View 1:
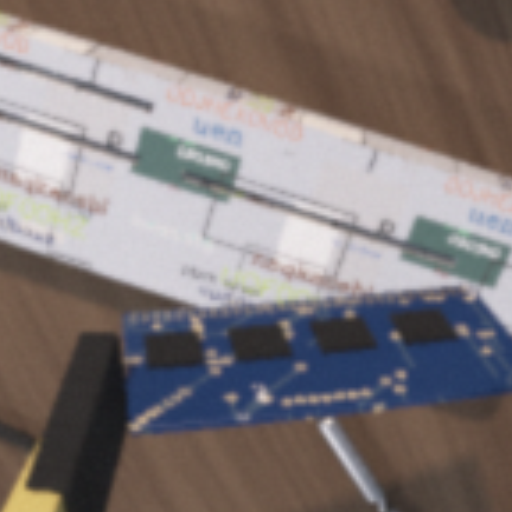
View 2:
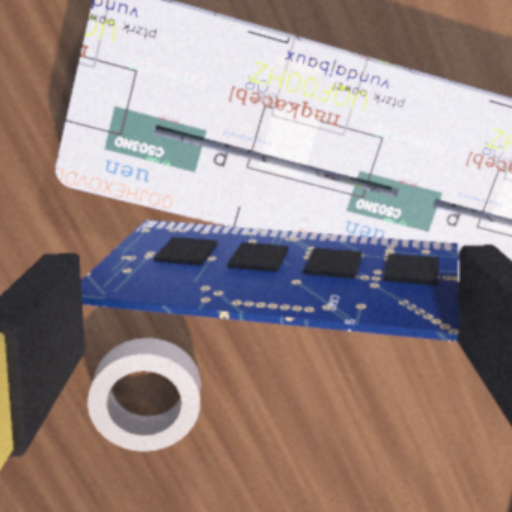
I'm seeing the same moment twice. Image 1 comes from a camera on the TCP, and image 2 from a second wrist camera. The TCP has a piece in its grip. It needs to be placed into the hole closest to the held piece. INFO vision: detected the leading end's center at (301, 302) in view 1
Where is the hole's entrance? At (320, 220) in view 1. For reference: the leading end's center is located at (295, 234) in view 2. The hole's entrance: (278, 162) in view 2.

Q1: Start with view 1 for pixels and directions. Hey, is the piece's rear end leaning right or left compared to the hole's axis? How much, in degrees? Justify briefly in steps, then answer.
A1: Leading end at (301, 302)
30 mm back along its center line: (341, 391)
If it were straight, that would be at (284, 395)
The difference has a component of 55.6 px right
At about 6.6 px/mm, that's 55.6 / 6.6 = 8.4 mm
Its rear end leans asin(8.4 / 30) = 16° that way, so its leading end points left
So: 16 degrees right

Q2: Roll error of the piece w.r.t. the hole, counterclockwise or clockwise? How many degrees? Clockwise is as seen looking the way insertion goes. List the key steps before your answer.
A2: Across its leading end, its midline runs from (128, 316) to (463, 287)
Matched to the hole, that would run from (132, 270) to (453, 330)
So it's rolled about 17° counterclockwise
So: 17 degrees counterclockwise

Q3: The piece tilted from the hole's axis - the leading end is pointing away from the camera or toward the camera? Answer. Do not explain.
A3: away

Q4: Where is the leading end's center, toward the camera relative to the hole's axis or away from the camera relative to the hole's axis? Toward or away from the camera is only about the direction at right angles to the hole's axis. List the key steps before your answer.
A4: View 1: leading end at (301, 302), hole at (320, 220)
View 2: leading end at (295, 234), hole at (278, 162)
Let g be the gap along the axis, d the offset away from view 1's camera, and s the offset to the right in view 1
s ≈ -0.7 mm
In view 1 it looks 15.4 mm out along the axis: 0.4 g + 0.92 d = 15.4
In view 2 it looks 15.0 mm out along the axis: 0.28 g - 0.9 d - 0.34 s = 15.0
Solving: g = 44.4 mm, d = -2.6 mm
So: toward
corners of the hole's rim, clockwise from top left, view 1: (185, 170), (456, 258), (452, 267), (182, 180)
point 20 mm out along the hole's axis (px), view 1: (313, 257)
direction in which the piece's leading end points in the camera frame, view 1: [-0.23, -0.35, 0.91]
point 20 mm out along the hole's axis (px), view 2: (284, 185)
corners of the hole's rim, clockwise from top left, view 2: (156, 125), (397, 188), (394, 197), (154, 134)
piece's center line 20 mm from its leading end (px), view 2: (272, 276)
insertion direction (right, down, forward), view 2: [-0.08, -0.28, 0.96]
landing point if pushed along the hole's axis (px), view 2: (280, 171)
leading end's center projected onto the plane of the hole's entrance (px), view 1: (319, 209)
